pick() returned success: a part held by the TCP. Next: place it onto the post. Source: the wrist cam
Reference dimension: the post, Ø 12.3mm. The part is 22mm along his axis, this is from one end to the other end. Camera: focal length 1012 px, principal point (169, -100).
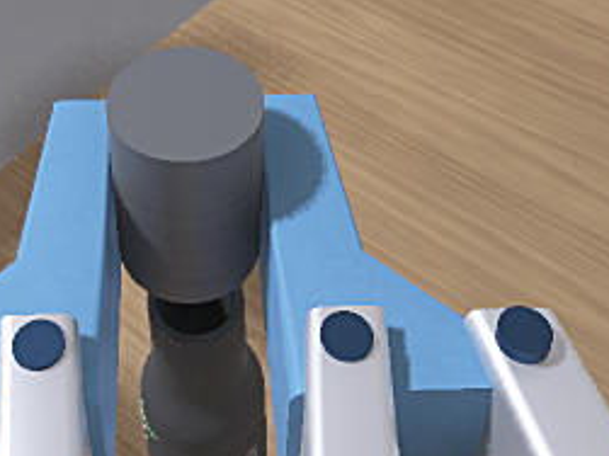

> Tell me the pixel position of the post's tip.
(195, 298)
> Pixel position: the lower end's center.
(189, 241)
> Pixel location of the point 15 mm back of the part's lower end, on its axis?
(186, 151)
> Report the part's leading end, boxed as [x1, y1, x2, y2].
[119, 185, 260, 304]
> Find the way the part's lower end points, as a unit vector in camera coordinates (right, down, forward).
[0.03, 0.83, 0.56]
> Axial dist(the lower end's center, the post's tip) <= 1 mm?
no
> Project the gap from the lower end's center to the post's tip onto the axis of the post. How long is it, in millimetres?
15.1 mm
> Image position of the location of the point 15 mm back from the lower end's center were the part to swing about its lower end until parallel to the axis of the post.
(182, 151)
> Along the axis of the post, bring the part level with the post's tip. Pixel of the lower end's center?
(195, 320)
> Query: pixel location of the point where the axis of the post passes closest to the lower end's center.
(189, 219)
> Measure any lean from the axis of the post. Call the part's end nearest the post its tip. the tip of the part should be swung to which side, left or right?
right
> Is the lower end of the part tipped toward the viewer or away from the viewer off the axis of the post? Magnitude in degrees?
0°
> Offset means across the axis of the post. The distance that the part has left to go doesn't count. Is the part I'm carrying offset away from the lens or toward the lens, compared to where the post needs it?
It's offset toward the lens.
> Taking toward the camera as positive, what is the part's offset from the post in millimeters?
3.1 mm
